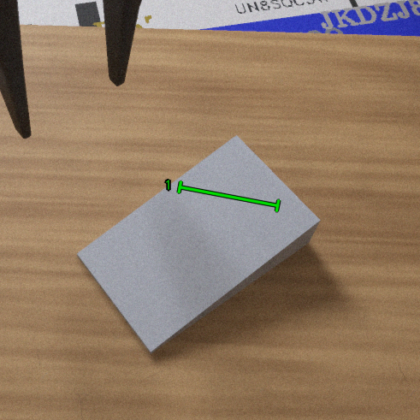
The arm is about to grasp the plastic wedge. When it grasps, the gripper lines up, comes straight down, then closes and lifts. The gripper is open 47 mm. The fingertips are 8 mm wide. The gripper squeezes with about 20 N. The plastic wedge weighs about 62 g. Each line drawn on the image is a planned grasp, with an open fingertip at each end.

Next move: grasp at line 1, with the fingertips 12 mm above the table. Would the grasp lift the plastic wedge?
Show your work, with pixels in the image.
Open fingertips: (179, 187) and (277, 205)
Way in: a finger hits the plastic wedge at (284, 189).
Answer: No
